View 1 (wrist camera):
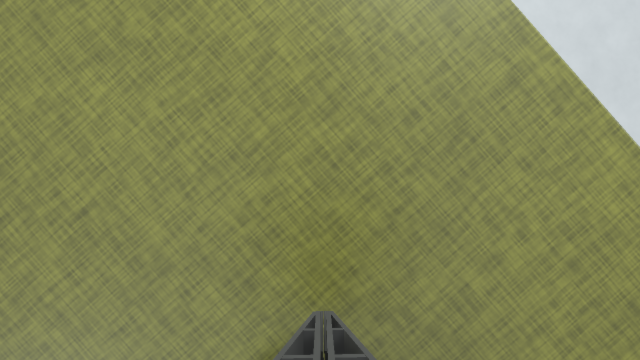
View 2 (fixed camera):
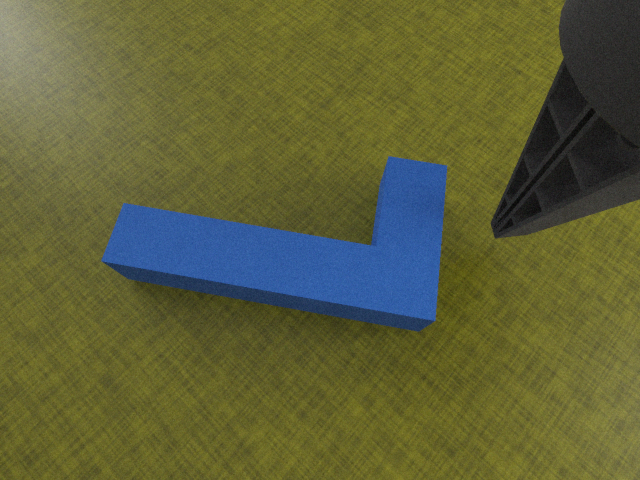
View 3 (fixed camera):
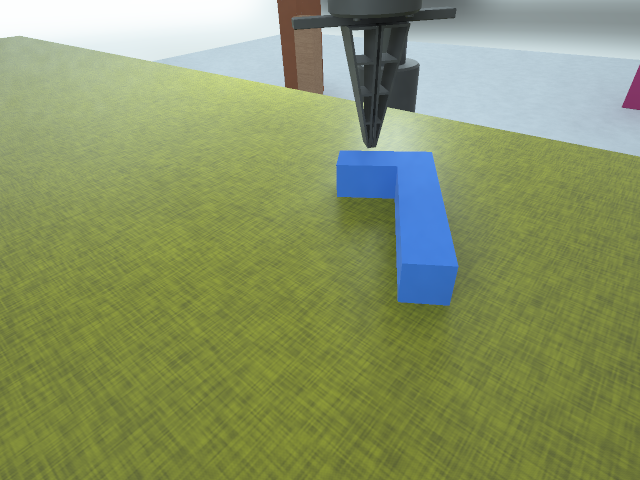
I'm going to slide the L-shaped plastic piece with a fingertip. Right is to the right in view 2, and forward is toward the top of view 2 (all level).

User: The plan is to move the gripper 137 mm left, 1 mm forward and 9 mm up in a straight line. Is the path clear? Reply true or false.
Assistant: false
